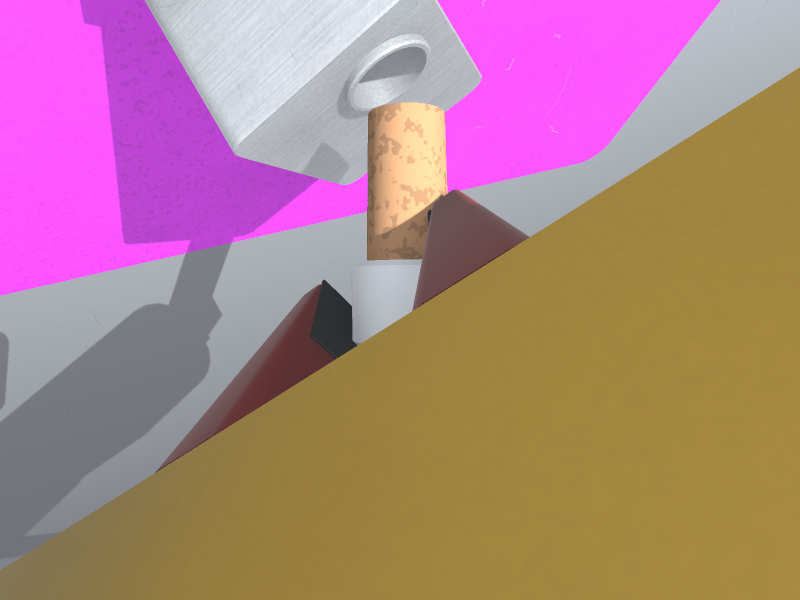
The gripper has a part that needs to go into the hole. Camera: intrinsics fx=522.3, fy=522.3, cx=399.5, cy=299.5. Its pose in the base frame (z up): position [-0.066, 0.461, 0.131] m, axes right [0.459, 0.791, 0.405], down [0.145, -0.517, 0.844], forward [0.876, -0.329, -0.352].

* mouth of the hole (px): (390, 79)
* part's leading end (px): (406, 115)
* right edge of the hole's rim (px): (425, 53)
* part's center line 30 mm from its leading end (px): (408, 270)
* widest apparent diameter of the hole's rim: 87 px
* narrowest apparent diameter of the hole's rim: 39 px
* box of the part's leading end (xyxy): [368, 102, 444, 126]
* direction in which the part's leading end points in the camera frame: [-0.01, -1.00, -0.04]
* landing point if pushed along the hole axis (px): (384, 81)
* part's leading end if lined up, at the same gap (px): (411, 113)

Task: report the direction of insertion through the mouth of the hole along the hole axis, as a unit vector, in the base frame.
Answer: [-0.27, 0.00, -0.96]

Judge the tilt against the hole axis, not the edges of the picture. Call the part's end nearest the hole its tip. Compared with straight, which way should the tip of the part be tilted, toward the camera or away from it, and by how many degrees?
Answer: Away from the camera, 2°

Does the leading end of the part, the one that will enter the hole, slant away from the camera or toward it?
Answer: toward

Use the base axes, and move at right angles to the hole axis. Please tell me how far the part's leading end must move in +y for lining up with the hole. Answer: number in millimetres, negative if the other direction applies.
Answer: 1

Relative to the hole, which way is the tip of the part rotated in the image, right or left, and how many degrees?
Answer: Right, 31 degrees

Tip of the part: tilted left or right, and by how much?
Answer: Right by 31°

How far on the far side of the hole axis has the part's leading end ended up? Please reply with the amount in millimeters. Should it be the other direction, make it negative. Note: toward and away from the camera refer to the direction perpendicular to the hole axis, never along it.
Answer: -1

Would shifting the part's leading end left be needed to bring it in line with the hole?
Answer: no

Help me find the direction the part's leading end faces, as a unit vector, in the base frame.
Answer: [-0.18, 0.52, -0.84]
